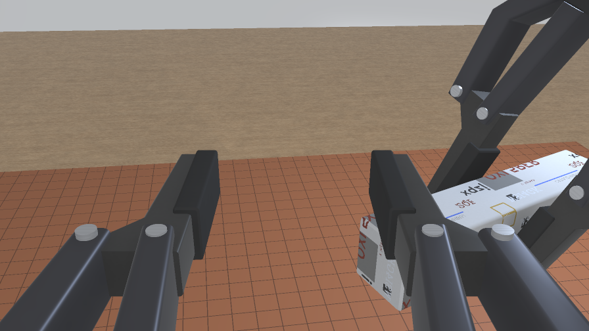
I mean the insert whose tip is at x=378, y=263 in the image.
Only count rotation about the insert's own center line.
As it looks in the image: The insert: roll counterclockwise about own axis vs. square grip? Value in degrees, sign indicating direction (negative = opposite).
17
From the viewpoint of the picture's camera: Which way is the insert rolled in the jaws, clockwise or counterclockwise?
counterclockwise
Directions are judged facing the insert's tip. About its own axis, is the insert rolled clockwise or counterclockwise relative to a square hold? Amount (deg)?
counterclockwise, 17 deg
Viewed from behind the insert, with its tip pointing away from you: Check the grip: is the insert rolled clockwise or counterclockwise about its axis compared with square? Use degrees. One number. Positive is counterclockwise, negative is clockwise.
-17
